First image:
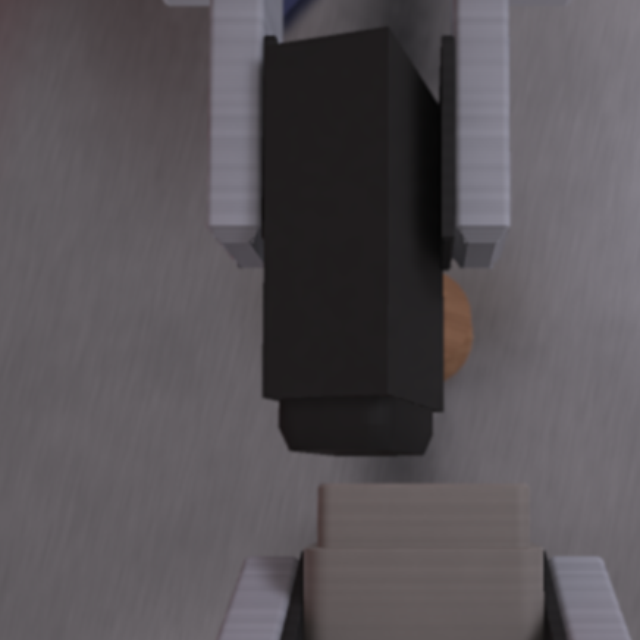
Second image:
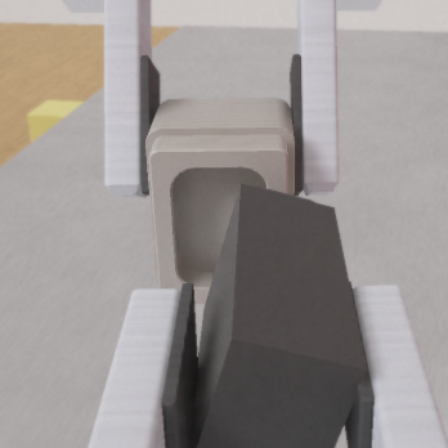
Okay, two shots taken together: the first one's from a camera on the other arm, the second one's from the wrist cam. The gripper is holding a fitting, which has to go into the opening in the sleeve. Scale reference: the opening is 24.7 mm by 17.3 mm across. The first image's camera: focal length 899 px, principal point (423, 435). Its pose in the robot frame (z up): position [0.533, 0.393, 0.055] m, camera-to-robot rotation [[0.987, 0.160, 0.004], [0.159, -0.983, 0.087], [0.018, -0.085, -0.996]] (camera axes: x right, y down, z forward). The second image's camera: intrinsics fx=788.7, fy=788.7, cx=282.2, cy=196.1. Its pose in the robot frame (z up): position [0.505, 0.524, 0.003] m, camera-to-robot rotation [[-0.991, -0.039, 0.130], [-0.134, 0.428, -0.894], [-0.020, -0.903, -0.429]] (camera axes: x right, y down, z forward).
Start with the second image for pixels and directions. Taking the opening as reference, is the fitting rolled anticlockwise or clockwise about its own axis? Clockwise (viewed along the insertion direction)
Clockwise

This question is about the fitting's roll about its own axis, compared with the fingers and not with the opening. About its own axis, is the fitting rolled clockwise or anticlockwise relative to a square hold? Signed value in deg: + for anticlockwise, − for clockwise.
-17
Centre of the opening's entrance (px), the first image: (423, 485)
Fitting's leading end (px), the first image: (359, 453)
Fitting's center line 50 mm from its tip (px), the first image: (361, 90)
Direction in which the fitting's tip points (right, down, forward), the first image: [0.00, 1.00, -0.07]
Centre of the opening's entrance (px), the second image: (221, 230)
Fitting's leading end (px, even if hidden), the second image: (267, 242)
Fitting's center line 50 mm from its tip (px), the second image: (269, 429)
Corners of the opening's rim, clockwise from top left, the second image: (170, 169), (266, 168), (268, 287), (178, 288)
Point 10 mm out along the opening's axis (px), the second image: (218, 256)
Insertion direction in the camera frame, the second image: [-0.03, -0.41, 0.91]
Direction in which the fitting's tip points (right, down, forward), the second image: [-0.03, -0.41, 0.91]
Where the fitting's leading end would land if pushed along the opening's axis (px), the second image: (266, 231)
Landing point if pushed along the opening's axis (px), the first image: (359, 485)
